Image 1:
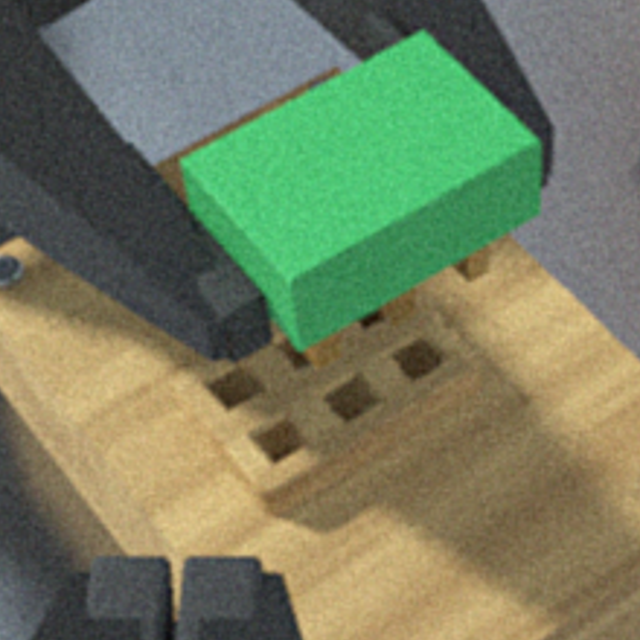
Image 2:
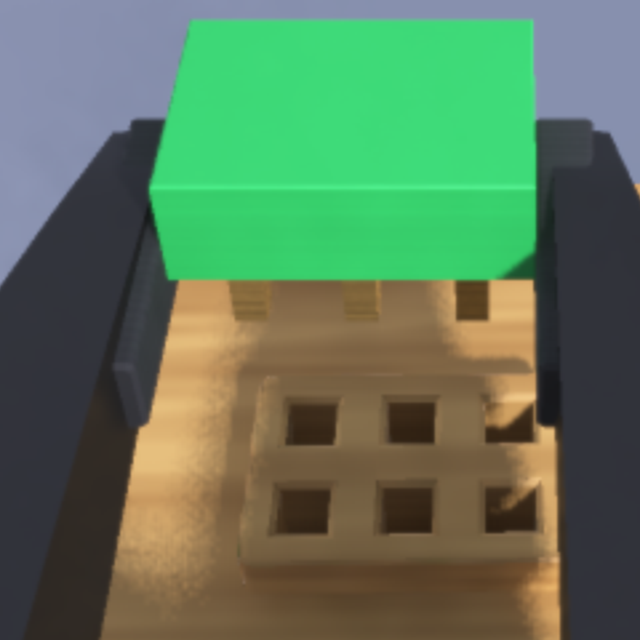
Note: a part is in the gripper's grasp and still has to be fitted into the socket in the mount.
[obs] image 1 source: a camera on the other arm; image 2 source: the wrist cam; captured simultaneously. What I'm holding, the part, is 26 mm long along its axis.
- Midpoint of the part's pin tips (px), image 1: [372, 283]
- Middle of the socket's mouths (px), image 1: [326, 370]
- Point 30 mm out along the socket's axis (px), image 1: [308, 234]
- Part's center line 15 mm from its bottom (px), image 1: [365, 208]
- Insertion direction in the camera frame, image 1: [0.06, 0.58, 0.81]
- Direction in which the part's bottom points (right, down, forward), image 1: [0.06, 0.58, 0.81]
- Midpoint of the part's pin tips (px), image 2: [367, 266]
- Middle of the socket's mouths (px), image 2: [408, 462]
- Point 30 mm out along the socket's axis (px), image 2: [397, 298]
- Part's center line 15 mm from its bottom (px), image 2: [358, 172]
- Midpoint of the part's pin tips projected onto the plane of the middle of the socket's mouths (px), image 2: [379, 401]
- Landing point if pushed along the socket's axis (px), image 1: [383, 395]
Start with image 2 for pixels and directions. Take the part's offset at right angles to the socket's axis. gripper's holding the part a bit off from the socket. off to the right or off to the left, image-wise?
to the left
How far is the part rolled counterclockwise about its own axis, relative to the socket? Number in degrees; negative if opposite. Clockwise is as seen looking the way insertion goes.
-1
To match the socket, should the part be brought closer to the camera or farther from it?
Closer
